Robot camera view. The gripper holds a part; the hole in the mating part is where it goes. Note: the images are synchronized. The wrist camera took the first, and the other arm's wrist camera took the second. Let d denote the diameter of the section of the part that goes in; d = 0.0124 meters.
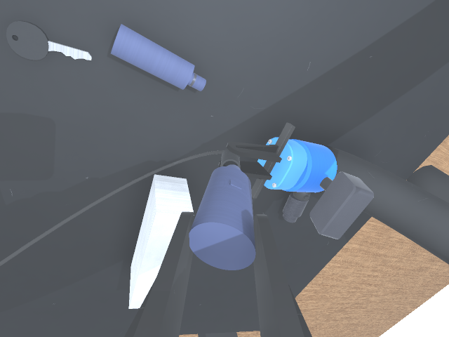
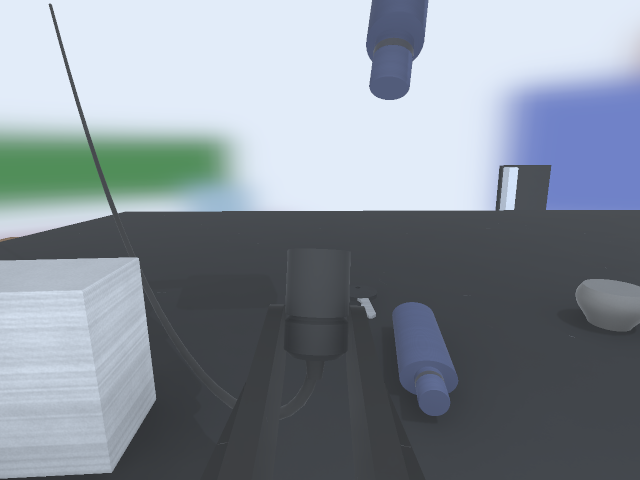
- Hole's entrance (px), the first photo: (230,168)
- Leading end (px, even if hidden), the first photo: (232,173)
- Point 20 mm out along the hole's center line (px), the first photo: (230,178)
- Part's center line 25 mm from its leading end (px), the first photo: (230,187)
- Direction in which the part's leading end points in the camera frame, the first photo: [0.07, -0.30, 0.95]
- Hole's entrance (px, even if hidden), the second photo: (319,251)
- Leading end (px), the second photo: (388,88)
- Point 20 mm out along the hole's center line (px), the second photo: (321,180)
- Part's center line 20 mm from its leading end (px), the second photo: (395,33)
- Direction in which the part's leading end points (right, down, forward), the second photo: [-0.15, 0.97, -0.20]
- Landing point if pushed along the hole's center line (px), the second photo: (385,254)
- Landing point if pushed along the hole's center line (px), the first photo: (231,145)

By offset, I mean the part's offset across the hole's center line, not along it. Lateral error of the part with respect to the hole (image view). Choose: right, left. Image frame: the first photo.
Right

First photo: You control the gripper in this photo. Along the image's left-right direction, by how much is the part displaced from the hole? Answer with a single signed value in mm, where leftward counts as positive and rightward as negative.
-1.4 mm

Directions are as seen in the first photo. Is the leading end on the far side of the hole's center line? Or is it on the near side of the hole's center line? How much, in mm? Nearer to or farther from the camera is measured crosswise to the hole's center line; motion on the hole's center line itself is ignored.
20.9 mm to the near side

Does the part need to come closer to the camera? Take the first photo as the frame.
No.

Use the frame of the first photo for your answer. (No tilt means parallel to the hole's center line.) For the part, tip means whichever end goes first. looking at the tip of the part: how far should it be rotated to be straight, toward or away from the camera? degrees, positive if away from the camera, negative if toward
-8.2°

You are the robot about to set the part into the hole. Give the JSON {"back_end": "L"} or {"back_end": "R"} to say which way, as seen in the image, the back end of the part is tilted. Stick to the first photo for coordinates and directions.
{"back_end": "L"}

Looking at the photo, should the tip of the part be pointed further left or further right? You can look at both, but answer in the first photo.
It should be pointed further left.
